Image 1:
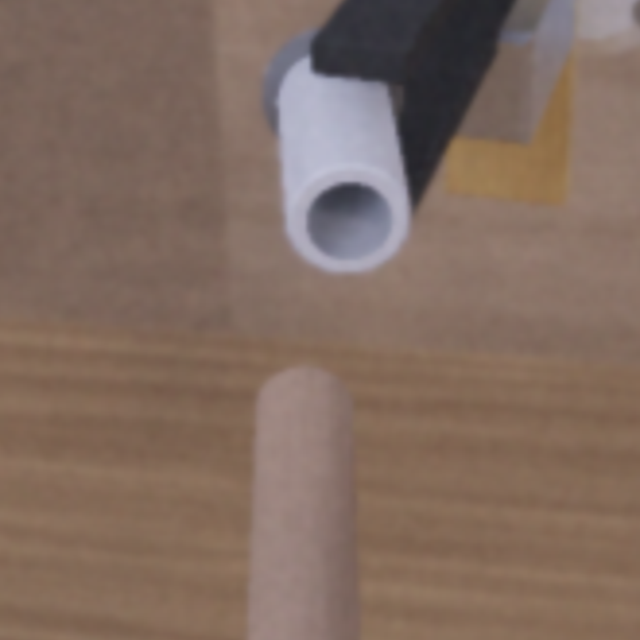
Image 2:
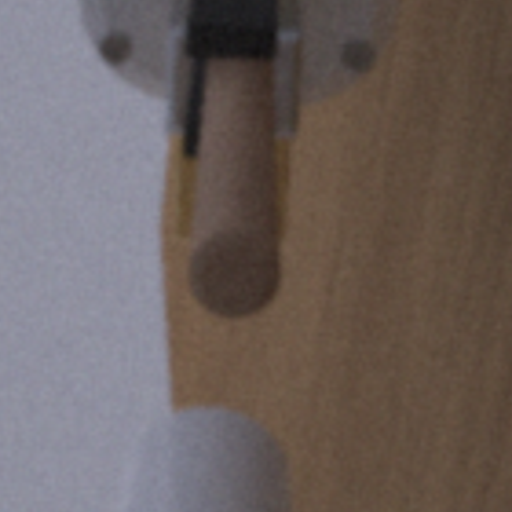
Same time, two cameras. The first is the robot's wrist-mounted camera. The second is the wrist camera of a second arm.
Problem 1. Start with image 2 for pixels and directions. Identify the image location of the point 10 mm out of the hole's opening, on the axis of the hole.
(210, 419)
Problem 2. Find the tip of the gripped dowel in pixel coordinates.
(234, 279)
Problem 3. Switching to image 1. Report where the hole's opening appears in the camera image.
(349, 221)
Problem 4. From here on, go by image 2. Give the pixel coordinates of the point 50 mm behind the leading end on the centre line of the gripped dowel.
(239, 97)
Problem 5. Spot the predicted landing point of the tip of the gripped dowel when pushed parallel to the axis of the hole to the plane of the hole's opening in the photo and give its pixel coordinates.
(232, 411)
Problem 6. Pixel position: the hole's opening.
(207, 481)
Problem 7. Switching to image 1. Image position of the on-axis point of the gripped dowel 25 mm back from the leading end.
(304, 618)
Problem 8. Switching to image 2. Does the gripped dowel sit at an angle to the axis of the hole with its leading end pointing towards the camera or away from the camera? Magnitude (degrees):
Away, 3 degrees
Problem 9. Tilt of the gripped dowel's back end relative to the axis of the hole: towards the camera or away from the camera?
Towards
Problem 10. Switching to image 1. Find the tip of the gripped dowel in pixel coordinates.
(304, 402)
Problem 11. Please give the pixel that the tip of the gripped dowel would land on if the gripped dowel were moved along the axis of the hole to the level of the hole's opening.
(291, 237)
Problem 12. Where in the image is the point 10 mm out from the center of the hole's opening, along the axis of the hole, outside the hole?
(357, 279)
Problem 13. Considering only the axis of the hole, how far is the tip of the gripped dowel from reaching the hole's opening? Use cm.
2.57 cm
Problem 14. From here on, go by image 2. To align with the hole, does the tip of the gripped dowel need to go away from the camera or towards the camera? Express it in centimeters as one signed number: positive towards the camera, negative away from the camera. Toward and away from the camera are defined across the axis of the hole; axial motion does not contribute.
-0.48
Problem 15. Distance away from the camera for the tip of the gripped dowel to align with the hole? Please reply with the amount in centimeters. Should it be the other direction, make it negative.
0.48
